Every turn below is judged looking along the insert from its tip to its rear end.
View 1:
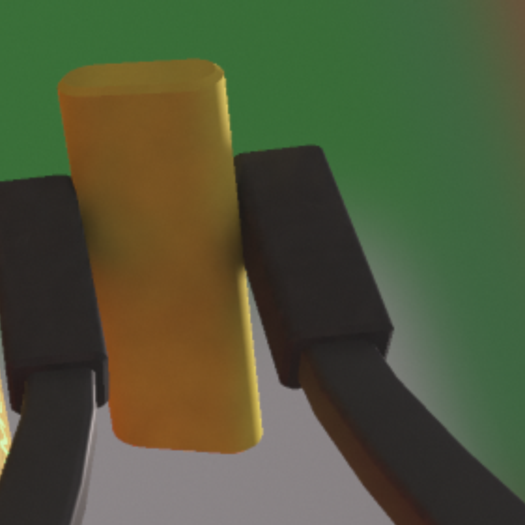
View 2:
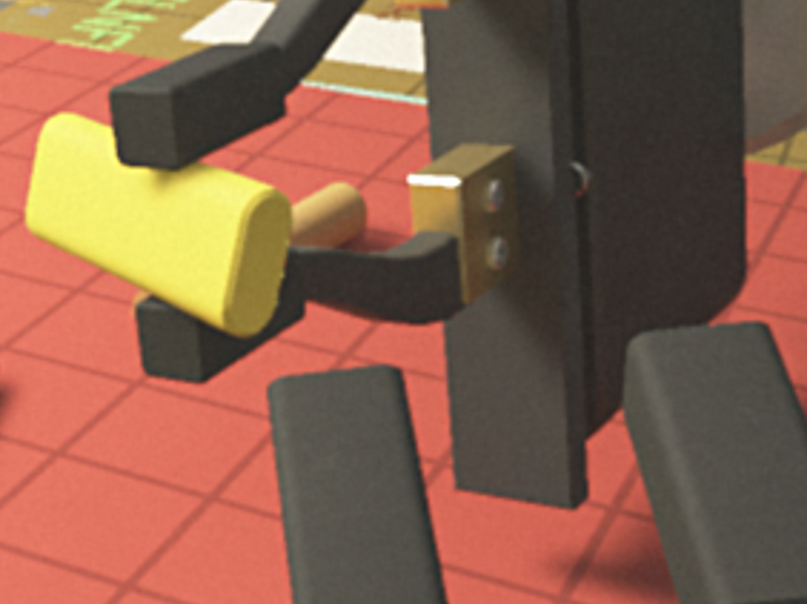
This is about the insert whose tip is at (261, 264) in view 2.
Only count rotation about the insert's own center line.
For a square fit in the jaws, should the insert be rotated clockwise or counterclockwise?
Counterclockwise
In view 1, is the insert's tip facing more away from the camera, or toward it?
Toward
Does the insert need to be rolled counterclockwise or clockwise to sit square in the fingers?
Counterclockwise
